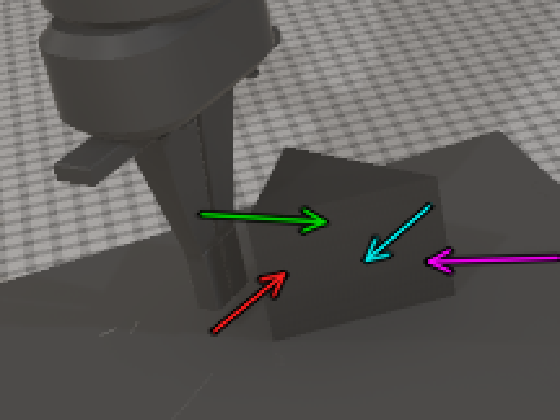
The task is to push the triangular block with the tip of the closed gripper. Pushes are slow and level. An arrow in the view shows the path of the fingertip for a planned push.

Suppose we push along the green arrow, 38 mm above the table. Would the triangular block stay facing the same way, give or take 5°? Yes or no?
No

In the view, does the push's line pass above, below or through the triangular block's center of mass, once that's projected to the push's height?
Below it

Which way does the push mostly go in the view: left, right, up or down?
right
